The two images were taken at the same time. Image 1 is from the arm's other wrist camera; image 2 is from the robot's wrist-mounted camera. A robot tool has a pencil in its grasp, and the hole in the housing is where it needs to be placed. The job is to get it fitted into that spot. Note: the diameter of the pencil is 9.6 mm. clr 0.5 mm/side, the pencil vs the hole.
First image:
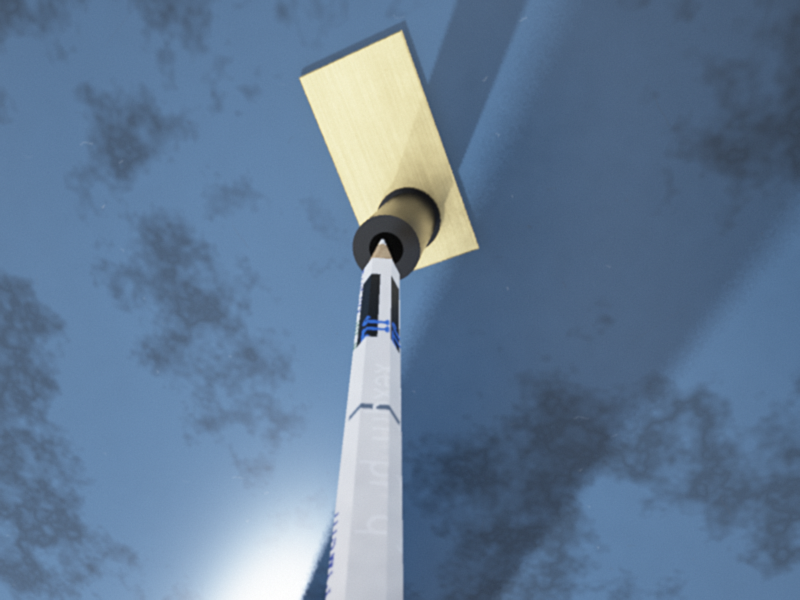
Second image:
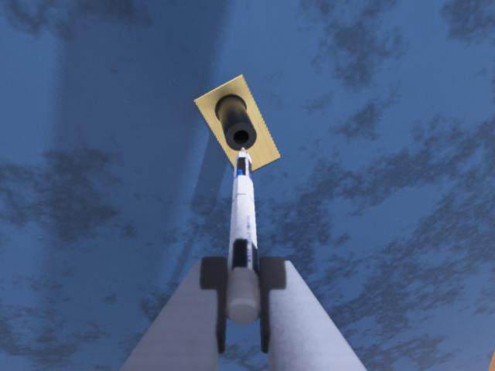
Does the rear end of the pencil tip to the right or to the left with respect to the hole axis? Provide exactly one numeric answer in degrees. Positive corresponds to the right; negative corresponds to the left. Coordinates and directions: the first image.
9.4

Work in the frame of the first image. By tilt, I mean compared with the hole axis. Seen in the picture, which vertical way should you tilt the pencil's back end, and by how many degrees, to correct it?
Up, 11.7°

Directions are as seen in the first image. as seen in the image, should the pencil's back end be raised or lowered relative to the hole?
it should be raised.

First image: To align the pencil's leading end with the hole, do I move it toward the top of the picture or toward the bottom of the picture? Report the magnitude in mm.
down, 4.2 mm

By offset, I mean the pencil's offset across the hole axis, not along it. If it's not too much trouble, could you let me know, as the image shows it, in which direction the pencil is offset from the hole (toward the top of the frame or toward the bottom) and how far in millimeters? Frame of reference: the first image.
Toward the top of the frame, 4.2 mm
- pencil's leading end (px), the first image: (382,240)
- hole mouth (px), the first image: (386,249)
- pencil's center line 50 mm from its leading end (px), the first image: (377,341)
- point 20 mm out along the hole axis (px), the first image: (372,266)
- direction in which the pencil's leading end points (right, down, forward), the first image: [-0.01, -0.52, 0.86]
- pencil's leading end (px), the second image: (243,148)
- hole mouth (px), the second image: (241,137)
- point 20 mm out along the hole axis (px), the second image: (247,152)
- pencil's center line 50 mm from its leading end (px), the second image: (243,179)
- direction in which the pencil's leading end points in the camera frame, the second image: [0.00, -0.43, 0.90]
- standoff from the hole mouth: 7.1 mm
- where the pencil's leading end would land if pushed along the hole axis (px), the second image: (241,143)
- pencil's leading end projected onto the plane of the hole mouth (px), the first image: (387,235)

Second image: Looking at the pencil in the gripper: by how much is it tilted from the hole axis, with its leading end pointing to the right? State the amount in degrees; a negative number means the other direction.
6.2

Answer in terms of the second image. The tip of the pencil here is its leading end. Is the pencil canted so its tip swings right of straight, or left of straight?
Right

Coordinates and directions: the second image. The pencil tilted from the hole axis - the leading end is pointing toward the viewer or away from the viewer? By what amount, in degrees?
away, 13.8°

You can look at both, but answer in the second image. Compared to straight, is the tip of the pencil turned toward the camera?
No

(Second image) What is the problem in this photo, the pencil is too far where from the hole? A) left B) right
A

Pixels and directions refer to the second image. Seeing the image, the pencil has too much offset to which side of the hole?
The left

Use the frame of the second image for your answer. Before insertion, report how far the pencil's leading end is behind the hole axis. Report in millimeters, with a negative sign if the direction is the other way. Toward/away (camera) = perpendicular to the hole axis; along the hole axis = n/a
4.0

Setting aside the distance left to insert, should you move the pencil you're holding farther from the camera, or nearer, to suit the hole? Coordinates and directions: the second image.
Nearer
